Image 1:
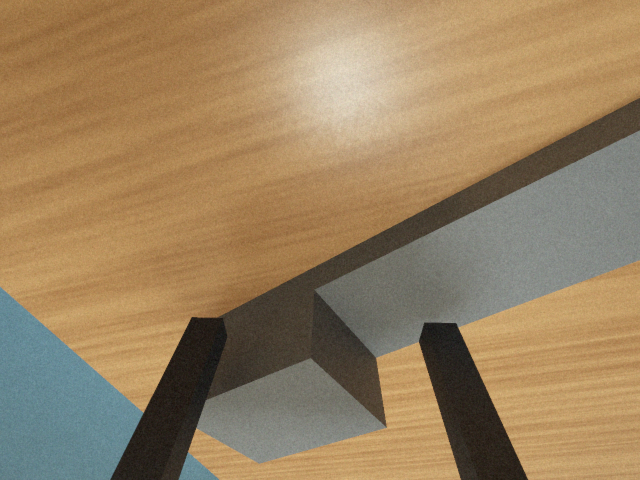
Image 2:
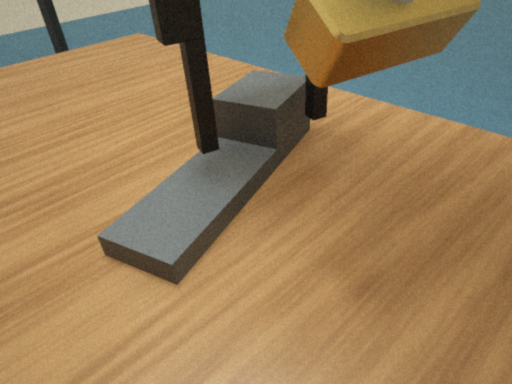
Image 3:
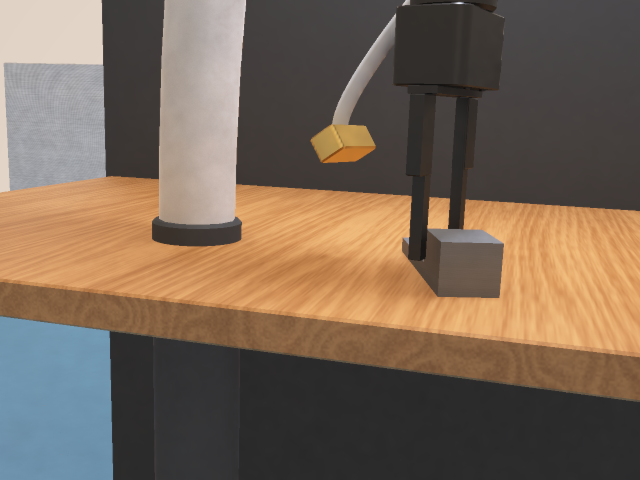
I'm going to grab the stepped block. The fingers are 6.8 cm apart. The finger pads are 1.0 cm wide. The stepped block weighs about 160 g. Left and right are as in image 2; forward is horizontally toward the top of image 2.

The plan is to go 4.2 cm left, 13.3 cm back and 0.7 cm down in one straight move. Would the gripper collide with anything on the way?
No
